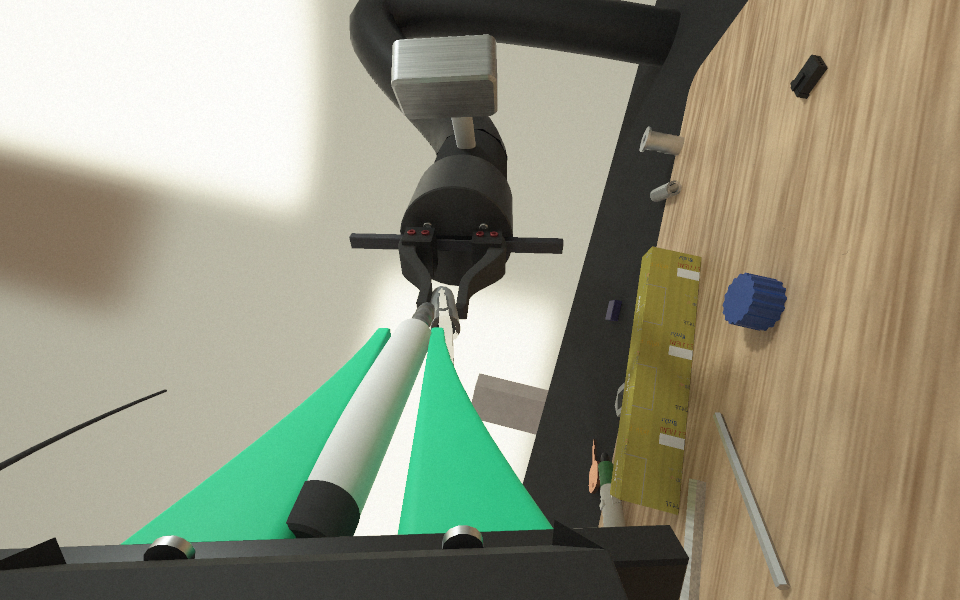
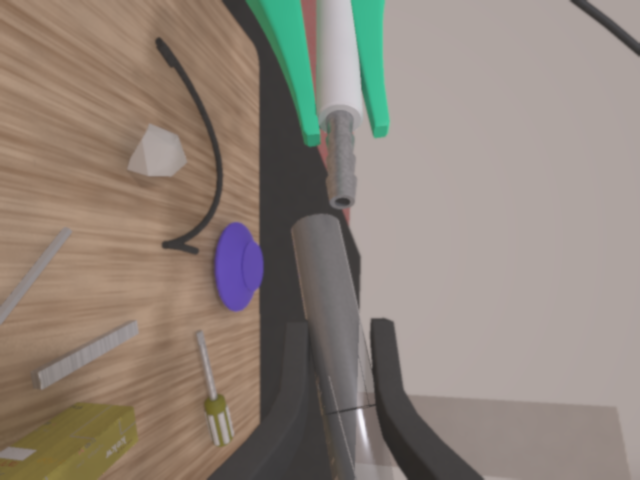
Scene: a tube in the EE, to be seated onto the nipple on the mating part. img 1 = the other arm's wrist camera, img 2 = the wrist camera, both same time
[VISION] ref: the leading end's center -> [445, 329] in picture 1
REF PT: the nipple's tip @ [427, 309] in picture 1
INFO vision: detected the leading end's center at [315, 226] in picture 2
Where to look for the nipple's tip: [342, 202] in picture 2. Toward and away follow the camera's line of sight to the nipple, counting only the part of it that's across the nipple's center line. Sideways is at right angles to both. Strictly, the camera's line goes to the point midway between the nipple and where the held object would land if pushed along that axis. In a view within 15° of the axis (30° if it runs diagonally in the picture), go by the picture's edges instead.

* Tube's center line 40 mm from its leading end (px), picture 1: [442, 302]
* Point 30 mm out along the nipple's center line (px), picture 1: [438, 288]
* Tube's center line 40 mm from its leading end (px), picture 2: [345, 384]
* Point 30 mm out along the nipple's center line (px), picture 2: [346, 322]
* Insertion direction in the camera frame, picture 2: [0.00, -0.88, 0.48]
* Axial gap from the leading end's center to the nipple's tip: 1.2 mm
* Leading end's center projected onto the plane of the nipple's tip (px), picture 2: [315, 222]
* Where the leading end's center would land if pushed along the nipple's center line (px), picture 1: [445, 330]

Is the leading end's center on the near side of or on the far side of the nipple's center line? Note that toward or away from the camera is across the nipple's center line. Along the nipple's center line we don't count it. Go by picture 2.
Far side

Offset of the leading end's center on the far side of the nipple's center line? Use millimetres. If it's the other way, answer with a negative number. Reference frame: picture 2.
9.3

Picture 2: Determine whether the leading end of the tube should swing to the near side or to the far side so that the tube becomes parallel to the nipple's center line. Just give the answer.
Far side

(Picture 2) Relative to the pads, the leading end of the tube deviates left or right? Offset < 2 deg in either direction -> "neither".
Left
